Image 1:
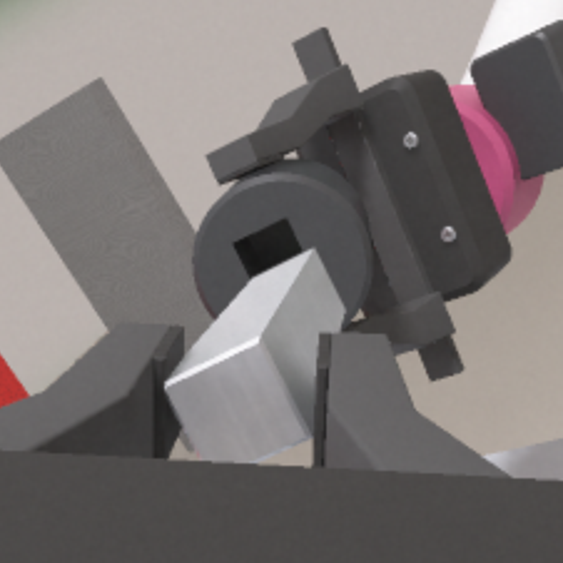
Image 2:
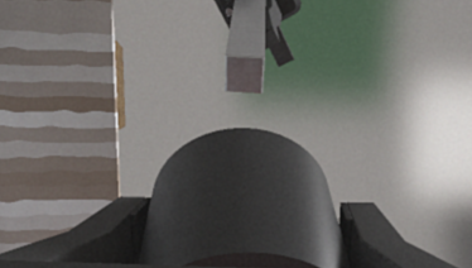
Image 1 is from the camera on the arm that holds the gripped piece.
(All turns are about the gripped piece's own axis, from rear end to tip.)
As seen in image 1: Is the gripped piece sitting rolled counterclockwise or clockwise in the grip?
Counterclockwise
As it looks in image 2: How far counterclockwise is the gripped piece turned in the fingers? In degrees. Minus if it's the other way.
-29
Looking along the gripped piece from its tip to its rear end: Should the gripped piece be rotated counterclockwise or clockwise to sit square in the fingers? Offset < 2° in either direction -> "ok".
Counterclockwise
